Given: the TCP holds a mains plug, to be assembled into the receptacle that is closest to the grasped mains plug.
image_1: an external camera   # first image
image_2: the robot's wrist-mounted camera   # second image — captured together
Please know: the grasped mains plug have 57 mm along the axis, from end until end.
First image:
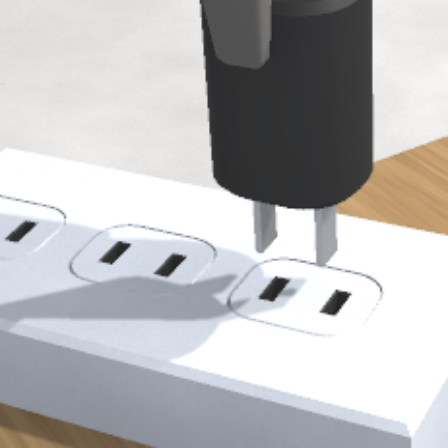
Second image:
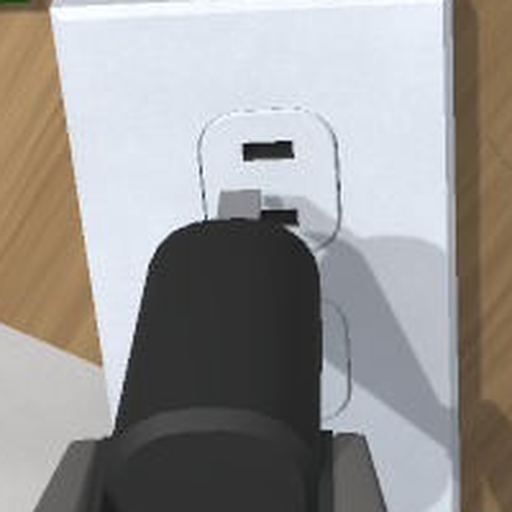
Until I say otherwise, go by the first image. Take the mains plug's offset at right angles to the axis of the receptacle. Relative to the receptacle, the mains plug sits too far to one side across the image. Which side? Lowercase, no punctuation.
left

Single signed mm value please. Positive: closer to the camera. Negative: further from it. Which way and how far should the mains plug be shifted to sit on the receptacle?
5
